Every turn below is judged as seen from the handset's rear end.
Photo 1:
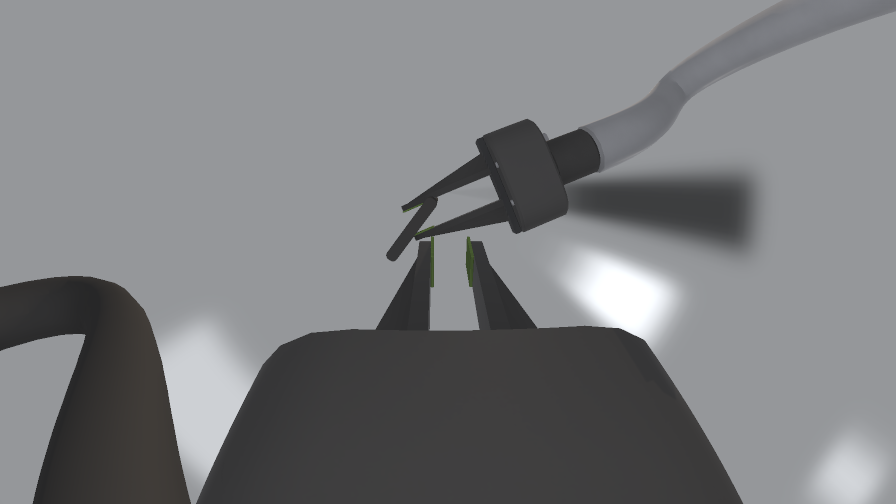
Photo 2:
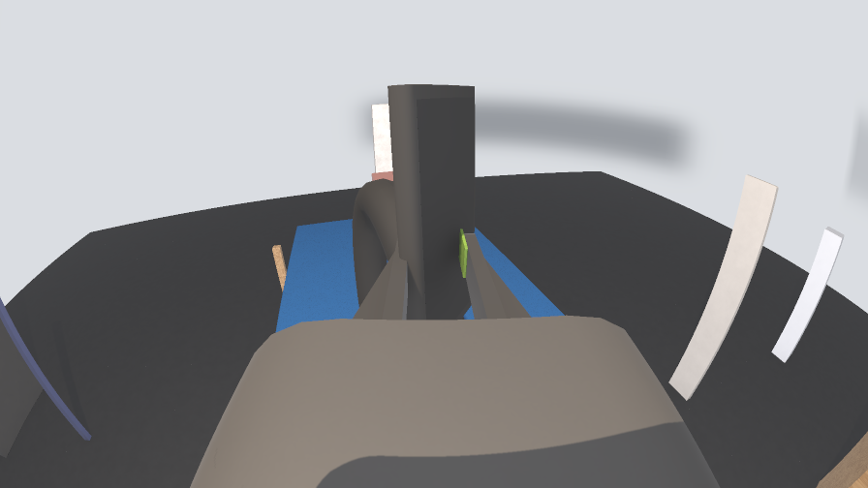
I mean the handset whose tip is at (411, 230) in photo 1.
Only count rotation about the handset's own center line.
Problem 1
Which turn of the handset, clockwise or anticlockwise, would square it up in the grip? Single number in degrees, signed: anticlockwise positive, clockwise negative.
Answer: 30

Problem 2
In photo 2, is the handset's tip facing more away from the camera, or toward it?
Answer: Away
